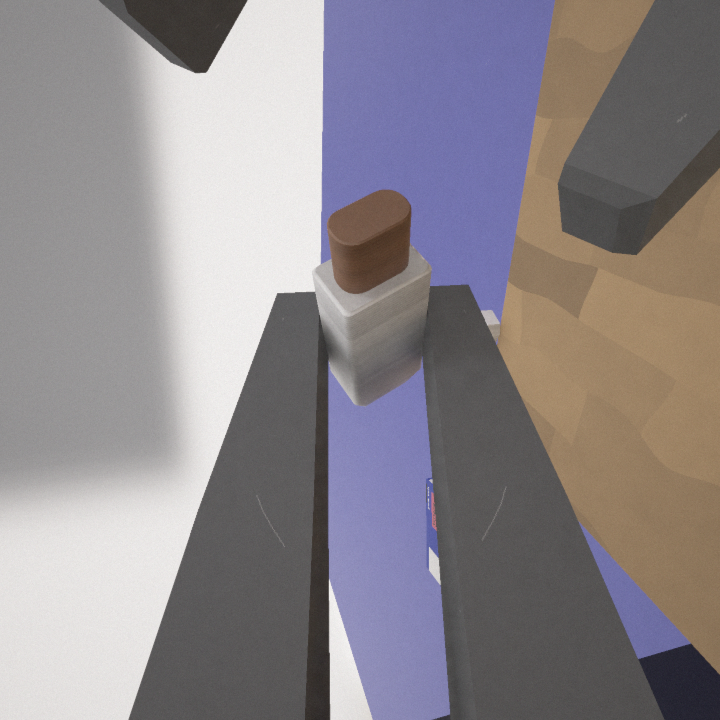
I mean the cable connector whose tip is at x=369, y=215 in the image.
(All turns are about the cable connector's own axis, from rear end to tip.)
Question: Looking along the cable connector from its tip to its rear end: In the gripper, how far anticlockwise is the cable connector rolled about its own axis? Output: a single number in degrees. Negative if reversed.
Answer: 31
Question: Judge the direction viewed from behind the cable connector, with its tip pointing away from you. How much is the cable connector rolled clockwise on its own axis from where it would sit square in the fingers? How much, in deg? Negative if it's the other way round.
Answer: 31
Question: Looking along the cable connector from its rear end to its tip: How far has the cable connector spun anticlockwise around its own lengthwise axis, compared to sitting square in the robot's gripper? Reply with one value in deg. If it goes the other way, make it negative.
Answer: -31
